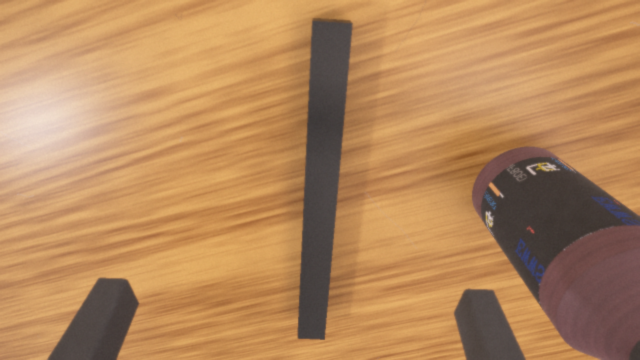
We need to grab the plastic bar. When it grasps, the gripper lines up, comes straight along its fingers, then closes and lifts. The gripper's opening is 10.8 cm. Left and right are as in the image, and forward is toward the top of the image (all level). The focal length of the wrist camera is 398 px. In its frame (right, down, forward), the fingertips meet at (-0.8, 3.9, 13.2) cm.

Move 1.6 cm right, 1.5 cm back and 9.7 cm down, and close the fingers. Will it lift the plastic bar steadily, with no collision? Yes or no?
Yes

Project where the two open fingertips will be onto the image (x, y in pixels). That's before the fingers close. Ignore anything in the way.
(240, 195) and (430, 201)
